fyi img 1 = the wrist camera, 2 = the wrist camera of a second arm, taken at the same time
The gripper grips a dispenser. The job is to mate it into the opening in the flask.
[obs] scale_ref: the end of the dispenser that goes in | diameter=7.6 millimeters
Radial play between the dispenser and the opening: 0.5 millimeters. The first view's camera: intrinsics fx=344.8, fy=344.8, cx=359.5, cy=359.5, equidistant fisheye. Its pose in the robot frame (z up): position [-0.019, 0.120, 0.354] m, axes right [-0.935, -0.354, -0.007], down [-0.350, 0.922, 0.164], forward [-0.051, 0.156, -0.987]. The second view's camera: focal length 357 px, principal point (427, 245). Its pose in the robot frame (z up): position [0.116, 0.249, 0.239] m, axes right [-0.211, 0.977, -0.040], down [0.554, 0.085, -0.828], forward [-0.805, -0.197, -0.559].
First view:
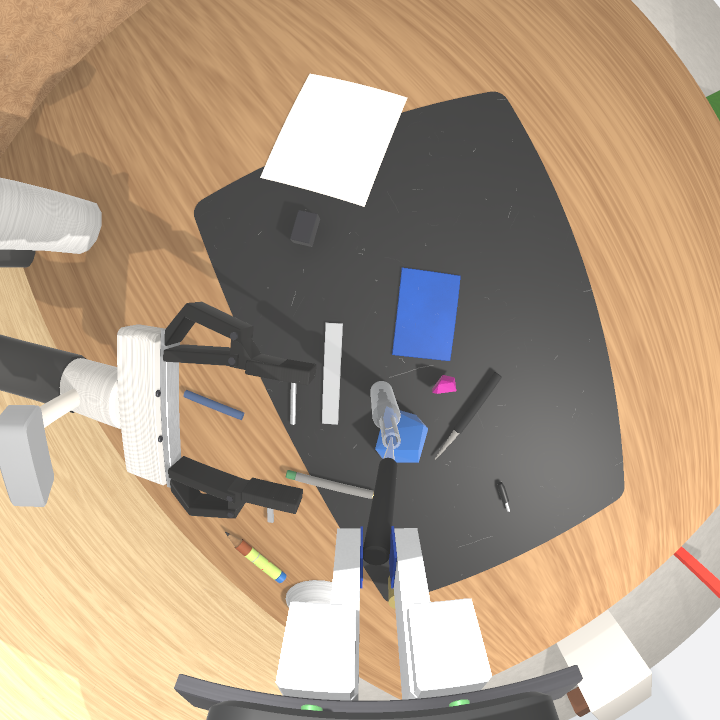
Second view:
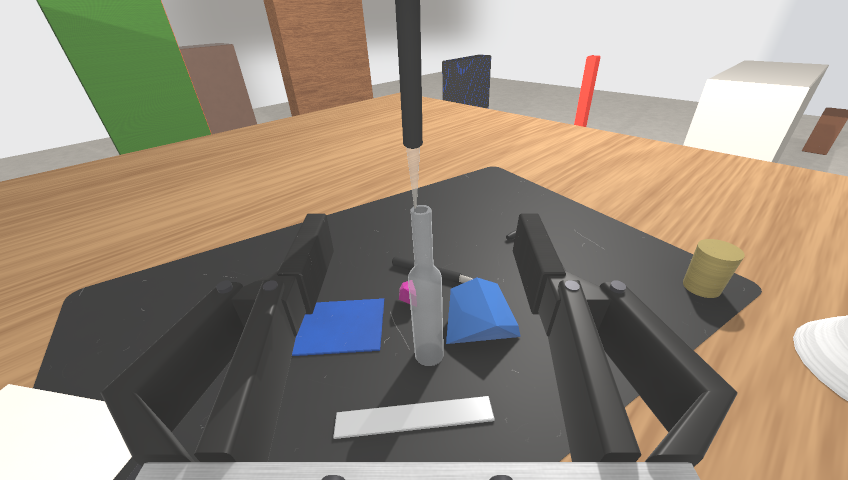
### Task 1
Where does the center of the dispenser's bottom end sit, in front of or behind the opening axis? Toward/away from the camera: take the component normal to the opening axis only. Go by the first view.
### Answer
In front
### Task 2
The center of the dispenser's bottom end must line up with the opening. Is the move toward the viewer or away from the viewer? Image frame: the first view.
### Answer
Away
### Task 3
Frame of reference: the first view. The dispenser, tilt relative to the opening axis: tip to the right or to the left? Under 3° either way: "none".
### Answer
Right
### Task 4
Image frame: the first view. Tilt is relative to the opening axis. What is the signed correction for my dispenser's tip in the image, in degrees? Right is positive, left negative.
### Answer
-7.2°
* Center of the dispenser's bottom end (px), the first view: (391, 437)
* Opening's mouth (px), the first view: (391, 441)
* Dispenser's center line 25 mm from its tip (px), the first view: (389, 453)
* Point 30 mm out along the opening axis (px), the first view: (395, 459)
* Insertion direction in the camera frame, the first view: [0.01, -0.16, 0.99]
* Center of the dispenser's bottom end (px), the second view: (415, 207)
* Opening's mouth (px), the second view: (420, 209)
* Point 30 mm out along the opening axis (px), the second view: (418, 162)
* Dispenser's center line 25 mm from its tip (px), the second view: (414, 170)
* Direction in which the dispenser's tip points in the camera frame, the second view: [0.01, 0.75, 0.66]
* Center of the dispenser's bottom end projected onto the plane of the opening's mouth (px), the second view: (415, 210)
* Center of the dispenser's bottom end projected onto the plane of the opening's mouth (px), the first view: (391, 436)
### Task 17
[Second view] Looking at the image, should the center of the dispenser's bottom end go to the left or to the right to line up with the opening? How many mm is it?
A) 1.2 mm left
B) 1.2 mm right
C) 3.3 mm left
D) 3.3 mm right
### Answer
D
